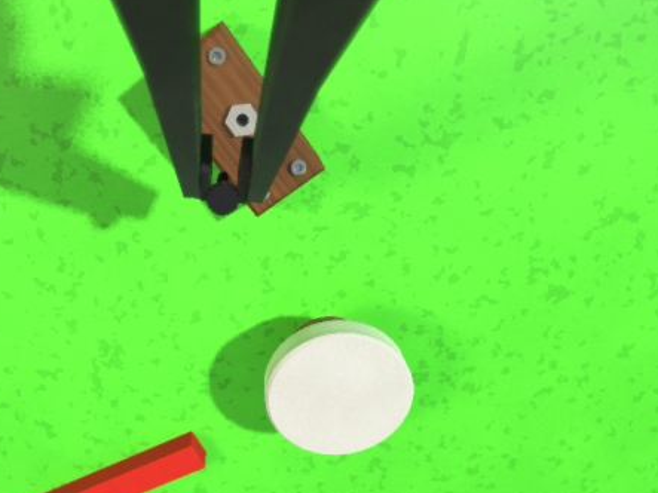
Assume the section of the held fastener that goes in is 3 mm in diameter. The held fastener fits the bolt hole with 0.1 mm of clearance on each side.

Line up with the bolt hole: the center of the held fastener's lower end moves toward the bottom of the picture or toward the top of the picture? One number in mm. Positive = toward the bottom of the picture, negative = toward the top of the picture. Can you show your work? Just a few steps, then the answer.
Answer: Tip at [223, 177], bolt hole at [242, 120]
Gap along the axis ≈ 13.1 mm
Pushed straight in, it lands at [224, 163]
Its miss has a component of 43.2 px toward the bottom of the picture
Scale that way ≈ 3.84 px/mm
Offset = 43.2 / 3.84 = 11.3 mm
Answer: -11.3
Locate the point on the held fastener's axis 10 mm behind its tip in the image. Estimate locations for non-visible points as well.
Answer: [223, 189]
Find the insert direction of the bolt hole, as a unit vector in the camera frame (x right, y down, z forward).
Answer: [-0.01, -0.41, 0.91]
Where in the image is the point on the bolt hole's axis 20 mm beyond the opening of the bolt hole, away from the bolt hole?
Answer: [243, 136]
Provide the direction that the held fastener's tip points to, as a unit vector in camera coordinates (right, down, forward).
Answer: [-0.02, -0.41, 0.91]
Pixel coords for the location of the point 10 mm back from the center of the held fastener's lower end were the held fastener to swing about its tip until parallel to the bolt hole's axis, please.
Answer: [222, 189]
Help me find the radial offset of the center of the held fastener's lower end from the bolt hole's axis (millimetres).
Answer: 12.2 mm
